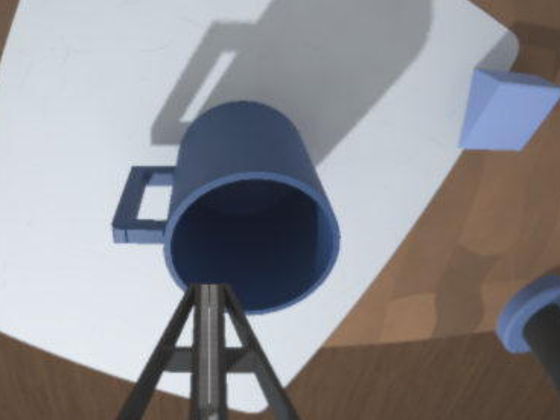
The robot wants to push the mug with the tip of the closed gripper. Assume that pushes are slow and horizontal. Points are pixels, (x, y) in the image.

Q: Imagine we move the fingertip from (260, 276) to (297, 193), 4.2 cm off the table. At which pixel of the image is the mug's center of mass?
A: (235, 193)

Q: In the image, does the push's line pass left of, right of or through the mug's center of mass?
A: Right of it

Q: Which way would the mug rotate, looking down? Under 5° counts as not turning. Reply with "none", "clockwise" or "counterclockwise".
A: counterclockwise
